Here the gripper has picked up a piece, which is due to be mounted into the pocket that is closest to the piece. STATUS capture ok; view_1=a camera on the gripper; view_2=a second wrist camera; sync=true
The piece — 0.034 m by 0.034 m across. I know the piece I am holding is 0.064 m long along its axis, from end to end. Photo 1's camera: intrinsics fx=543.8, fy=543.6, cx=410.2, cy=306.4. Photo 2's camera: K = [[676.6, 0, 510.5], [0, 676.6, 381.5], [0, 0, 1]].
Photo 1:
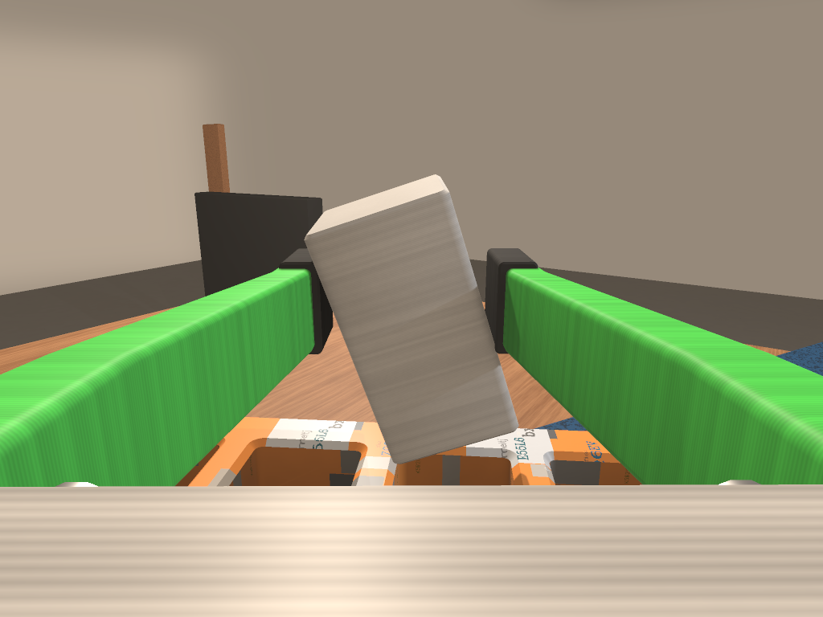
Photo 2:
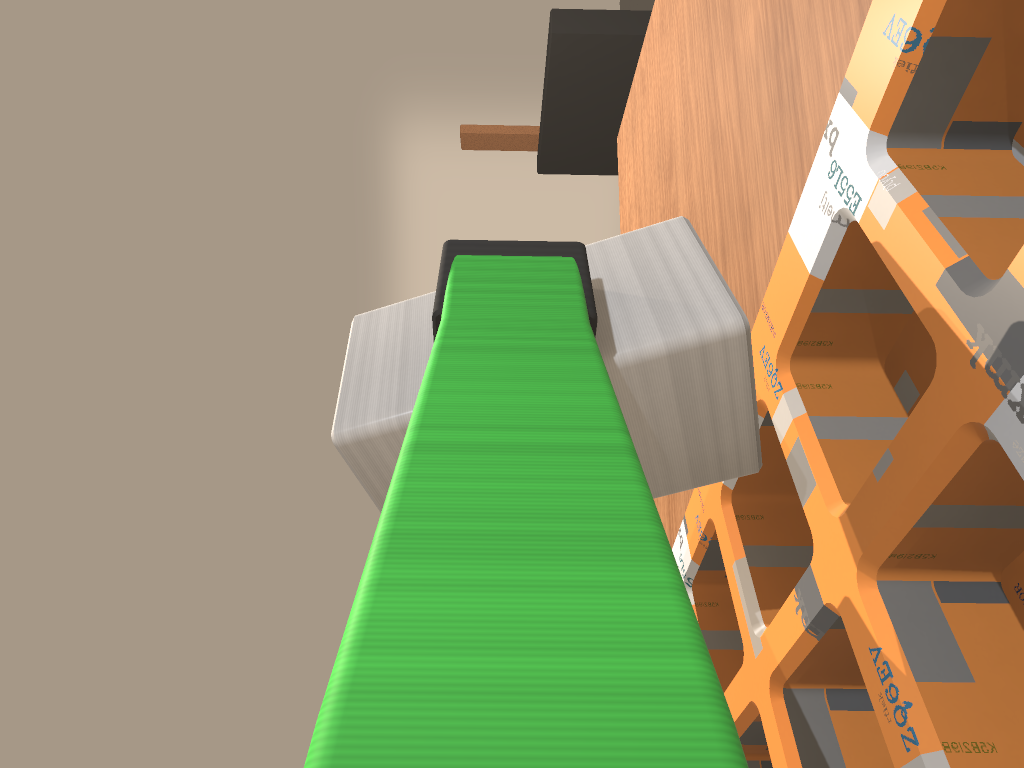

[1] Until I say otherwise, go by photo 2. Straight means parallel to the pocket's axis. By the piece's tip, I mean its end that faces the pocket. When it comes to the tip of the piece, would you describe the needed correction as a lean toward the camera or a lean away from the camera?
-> Away
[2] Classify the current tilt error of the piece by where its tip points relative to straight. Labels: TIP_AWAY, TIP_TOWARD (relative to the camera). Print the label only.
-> TIP_TOWARD
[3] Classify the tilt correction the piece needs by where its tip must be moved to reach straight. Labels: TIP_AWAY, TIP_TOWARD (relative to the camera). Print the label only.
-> TIP_AWAY
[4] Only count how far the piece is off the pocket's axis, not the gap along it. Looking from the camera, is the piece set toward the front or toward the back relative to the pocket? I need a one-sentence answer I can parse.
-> It is set toward the back.
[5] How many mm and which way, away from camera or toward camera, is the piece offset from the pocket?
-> 5 mm away from the camera.
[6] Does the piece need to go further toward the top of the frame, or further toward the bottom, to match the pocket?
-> Further toward the bottom
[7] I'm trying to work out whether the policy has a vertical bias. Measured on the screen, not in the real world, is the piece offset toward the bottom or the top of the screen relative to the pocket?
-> Top
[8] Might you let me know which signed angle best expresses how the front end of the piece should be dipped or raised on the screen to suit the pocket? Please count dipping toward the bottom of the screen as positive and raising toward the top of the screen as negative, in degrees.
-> +17°
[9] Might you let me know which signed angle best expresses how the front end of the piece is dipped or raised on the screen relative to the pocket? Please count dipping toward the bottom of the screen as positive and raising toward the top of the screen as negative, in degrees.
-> -17°
